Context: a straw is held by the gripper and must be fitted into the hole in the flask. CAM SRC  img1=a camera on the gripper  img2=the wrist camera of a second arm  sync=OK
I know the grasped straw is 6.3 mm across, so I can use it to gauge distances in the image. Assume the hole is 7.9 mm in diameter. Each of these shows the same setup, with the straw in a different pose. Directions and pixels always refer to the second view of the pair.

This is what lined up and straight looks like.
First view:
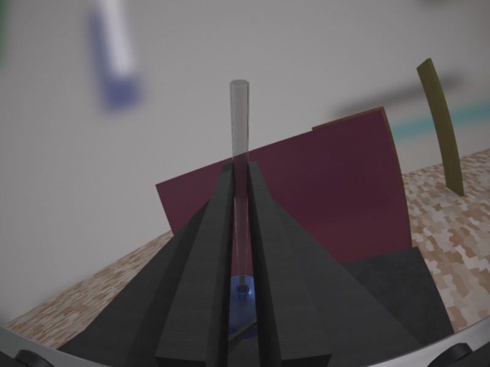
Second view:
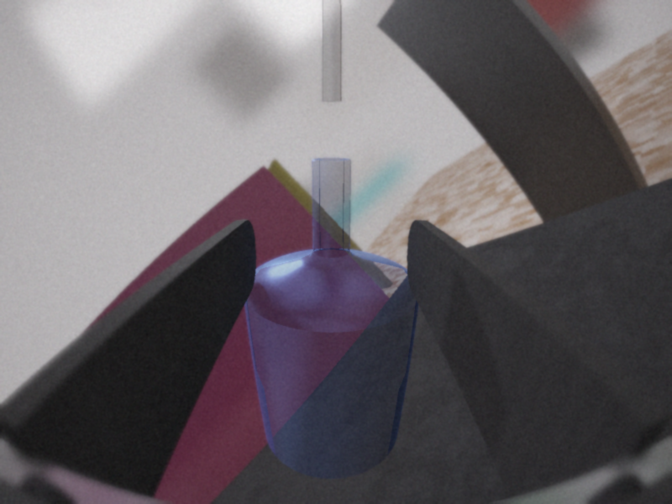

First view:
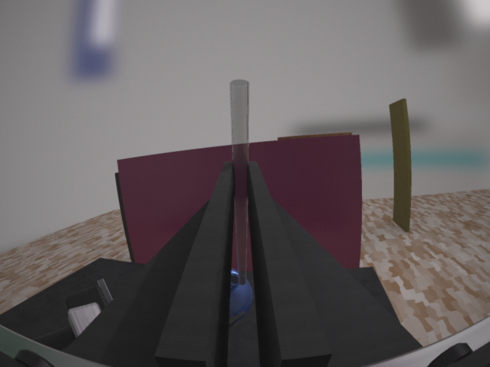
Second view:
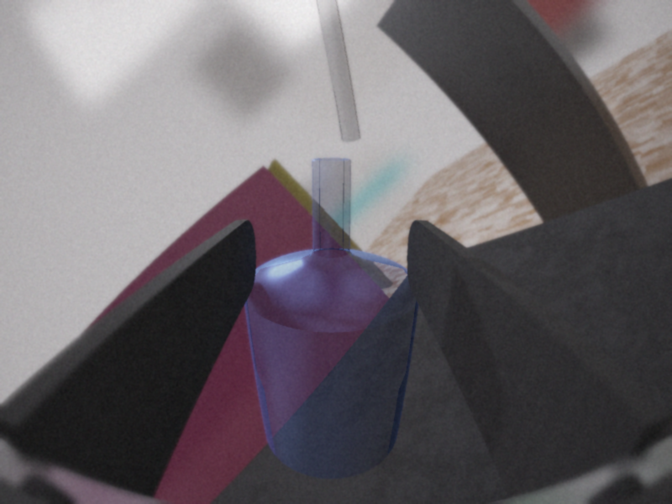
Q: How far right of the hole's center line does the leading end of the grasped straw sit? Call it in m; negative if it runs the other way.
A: 0.0062
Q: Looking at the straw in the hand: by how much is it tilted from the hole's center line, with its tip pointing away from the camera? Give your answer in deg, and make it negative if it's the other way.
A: 13.6
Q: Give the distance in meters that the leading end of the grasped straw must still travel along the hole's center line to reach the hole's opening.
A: 0.0063 m

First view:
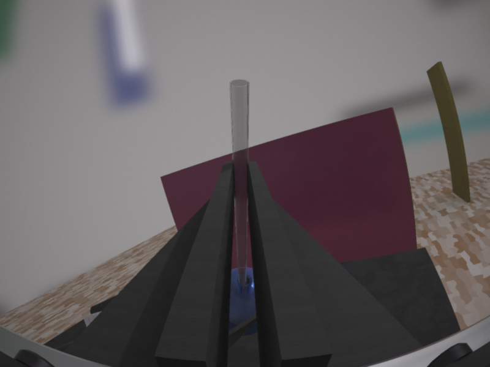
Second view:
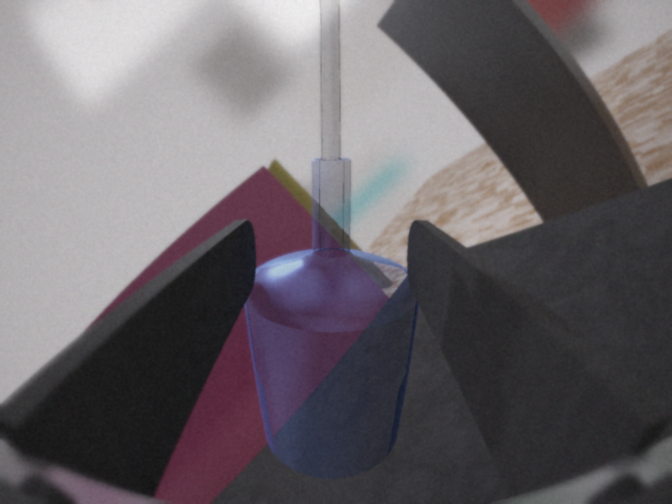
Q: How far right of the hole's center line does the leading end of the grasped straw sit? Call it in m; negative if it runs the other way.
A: -0.0001
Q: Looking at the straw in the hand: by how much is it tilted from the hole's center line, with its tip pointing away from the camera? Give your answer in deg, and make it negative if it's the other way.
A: 0.1
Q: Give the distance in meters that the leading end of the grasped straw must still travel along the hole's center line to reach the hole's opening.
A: 0.0002 m
